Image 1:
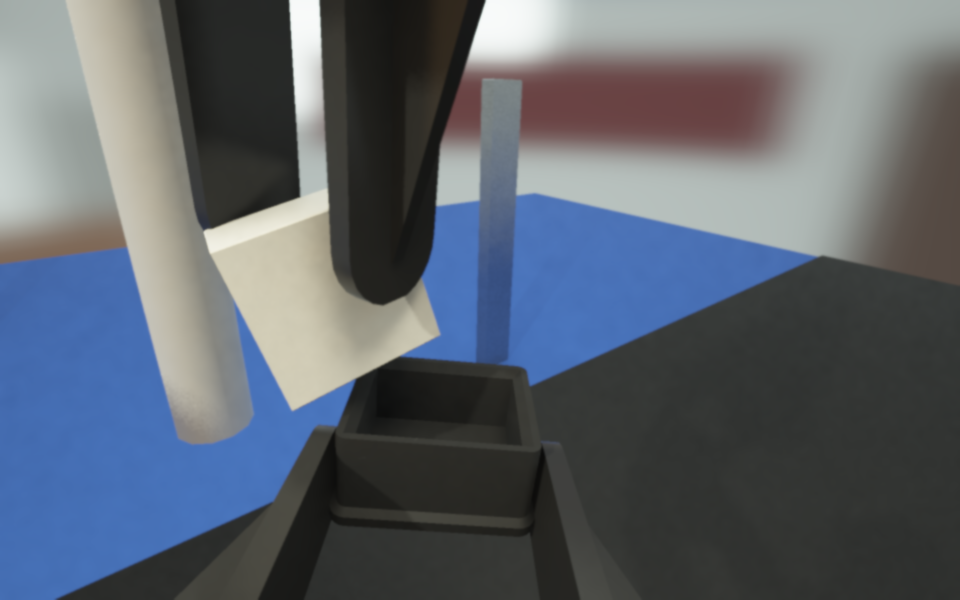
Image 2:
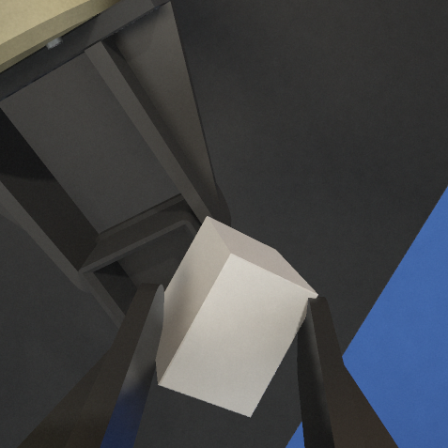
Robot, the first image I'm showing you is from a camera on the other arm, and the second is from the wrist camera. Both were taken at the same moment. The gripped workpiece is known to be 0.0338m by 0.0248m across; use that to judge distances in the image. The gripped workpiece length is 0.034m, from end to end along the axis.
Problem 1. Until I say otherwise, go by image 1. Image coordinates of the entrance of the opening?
(443, 396)
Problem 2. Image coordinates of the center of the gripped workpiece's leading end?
(354, 351)
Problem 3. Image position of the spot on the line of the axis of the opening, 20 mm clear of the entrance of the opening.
(450, 320)
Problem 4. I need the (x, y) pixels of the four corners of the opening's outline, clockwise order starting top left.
(377, 361), (513, 372), (523, 439), (355, 427)
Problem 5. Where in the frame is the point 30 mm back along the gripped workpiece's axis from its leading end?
(302, 229)
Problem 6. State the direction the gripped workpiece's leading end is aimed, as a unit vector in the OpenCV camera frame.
[0.24, 0.87, 0.42]
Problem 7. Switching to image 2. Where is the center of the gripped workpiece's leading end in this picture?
(215, 281)
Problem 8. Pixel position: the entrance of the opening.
(157, 285)
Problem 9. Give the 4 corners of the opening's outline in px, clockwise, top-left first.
(90, 275), (183, 231), (224, 294), (134, 334)
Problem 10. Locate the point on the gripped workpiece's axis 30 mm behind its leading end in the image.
(237, 329)
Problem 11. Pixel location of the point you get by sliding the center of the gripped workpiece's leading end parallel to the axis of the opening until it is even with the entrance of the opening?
(218, 265)
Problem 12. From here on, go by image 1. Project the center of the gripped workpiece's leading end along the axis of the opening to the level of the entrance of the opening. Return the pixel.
(353, 383)
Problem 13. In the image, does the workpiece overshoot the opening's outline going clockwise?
No.
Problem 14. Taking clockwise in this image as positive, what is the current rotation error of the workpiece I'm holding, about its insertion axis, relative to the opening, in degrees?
-31°
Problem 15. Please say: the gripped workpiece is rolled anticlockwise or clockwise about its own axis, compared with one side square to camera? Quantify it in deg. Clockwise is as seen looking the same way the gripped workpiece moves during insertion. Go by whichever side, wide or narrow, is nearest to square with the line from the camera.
anticlockwise, 8°
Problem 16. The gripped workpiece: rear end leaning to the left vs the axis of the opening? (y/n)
yes
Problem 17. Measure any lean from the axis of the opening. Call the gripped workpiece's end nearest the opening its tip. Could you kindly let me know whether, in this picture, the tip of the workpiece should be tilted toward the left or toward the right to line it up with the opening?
The tip should be tilted toward the left.
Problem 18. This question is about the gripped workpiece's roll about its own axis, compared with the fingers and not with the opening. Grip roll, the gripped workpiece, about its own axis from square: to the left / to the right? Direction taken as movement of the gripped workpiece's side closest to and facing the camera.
left
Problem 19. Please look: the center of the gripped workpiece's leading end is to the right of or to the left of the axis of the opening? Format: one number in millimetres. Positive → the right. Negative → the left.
-21
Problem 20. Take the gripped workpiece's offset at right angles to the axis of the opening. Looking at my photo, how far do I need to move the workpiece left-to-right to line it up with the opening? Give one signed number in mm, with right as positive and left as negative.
+21 mm
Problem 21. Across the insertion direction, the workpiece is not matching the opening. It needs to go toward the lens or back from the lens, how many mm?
Toward the lens, 5 mm.
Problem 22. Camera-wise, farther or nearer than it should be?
Farther
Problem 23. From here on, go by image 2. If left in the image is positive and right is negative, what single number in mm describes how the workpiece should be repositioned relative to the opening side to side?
+17 mm
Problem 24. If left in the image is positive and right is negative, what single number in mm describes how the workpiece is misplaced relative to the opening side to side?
-17 mm
